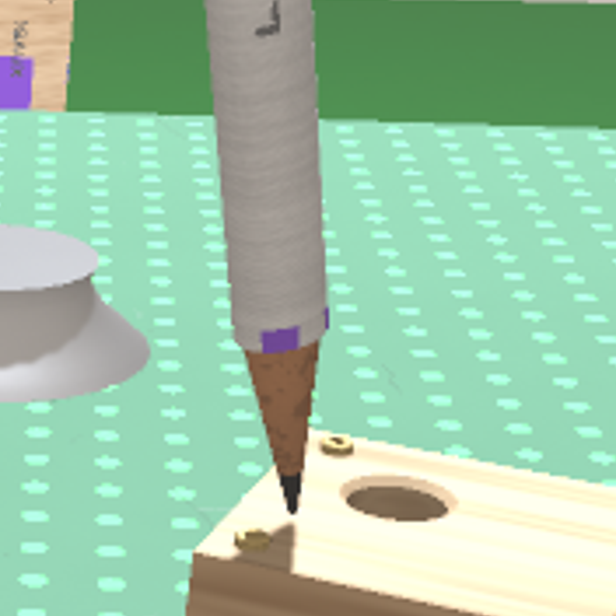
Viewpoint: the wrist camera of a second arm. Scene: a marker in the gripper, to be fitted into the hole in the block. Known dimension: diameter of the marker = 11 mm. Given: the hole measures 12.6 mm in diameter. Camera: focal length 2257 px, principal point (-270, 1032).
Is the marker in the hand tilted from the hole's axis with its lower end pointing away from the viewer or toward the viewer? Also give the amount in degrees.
8.4 degrees away
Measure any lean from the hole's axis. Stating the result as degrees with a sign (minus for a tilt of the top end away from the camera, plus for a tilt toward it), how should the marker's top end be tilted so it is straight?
-8.4°
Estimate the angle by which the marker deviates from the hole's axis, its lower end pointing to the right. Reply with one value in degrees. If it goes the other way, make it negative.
10.9
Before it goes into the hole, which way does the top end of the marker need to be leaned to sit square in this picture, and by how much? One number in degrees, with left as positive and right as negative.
-10.9°
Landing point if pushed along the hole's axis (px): (291, 521)
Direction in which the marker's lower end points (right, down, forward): [0.22, 0.73, 0.65]
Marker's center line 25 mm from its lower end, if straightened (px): (324, 312)
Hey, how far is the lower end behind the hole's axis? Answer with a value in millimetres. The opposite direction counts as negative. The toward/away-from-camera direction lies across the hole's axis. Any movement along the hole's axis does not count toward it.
-11
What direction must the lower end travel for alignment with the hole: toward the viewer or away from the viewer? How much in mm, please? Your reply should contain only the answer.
11 mm away
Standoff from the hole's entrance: 1 mm
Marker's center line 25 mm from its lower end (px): (280, 325)
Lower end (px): (293, 512)
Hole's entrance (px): (398, 497)
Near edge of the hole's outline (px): (395, 517)
